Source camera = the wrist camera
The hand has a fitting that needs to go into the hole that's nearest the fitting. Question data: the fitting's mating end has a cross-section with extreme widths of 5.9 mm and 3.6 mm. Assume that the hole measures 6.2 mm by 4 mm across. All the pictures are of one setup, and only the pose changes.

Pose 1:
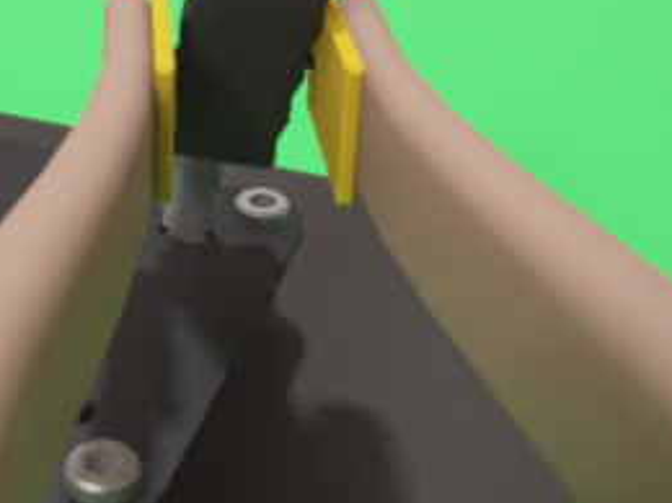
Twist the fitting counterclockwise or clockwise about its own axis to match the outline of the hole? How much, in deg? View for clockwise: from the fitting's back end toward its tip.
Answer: clockwise, 23°
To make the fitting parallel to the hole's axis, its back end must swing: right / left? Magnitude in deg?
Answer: left, 12°
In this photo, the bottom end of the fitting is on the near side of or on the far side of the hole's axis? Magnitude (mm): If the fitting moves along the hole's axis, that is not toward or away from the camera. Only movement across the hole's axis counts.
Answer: 0.0 mm
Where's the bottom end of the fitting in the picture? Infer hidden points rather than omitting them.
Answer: (185, 223)
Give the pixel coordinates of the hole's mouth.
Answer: (185, 230)
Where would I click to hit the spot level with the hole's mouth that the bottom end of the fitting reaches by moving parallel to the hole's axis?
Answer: (185, 229)

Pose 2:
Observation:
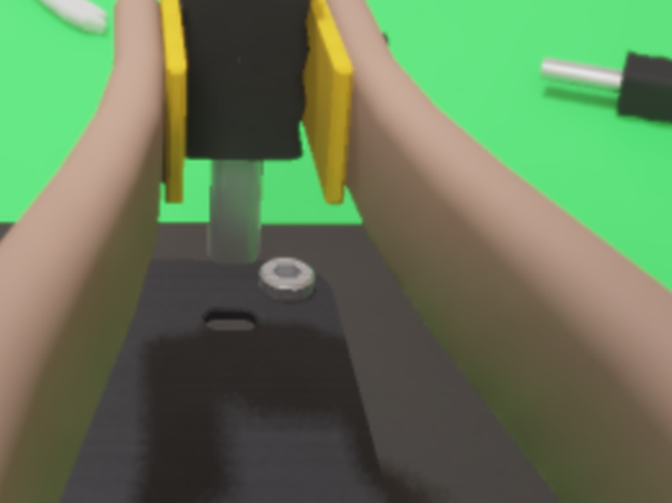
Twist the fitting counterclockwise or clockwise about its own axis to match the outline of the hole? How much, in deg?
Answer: 0°
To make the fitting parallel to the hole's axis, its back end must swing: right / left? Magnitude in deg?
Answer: 0°
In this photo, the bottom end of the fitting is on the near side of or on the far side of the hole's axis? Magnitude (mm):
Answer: 0.0 mm
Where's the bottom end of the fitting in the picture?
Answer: (233, 255)
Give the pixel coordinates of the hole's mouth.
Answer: (230, 318)
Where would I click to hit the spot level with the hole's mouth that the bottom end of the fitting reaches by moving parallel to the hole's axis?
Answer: (230, 318)

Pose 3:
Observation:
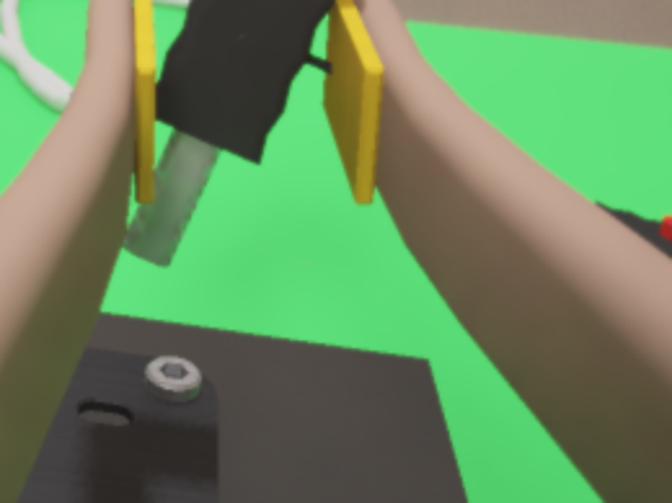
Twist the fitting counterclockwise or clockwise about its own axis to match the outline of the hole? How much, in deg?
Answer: 0°
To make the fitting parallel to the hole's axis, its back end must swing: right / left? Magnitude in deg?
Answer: left, 16°
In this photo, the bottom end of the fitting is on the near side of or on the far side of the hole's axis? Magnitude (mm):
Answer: far side, 0.2 mm
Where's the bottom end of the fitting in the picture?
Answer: (144, 255)
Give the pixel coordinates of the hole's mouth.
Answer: (105, 411)
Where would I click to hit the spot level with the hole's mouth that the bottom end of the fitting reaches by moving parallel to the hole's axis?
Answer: (123, 412)
